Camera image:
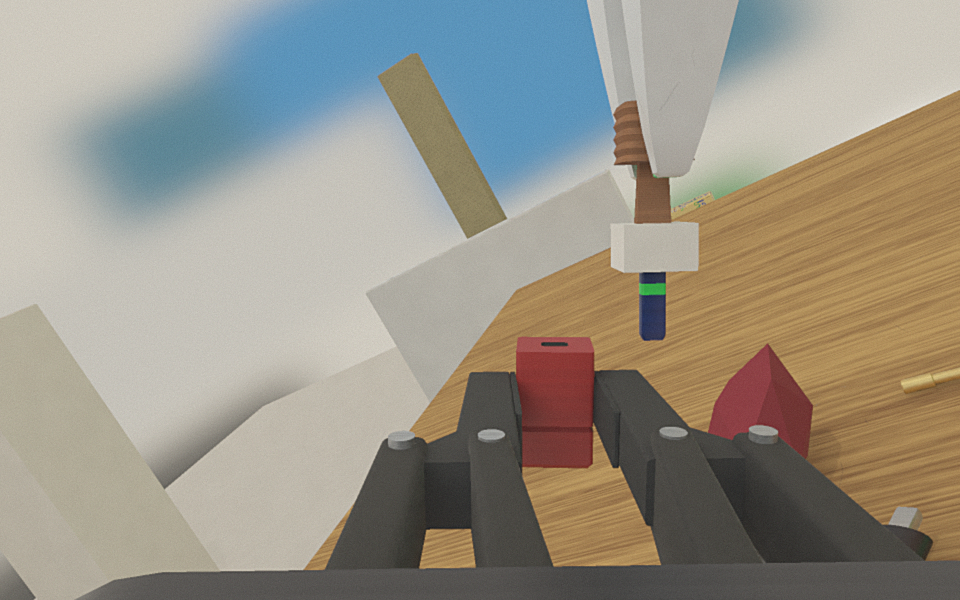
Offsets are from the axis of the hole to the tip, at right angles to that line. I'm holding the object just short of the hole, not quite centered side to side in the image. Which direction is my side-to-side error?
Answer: Rightward.
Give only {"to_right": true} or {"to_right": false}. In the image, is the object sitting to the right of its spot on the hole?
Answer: {"to_right": true}
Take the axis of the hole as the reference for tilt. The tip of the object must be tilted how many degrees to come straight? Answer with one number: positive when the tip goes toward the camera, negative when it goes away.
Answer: -2°
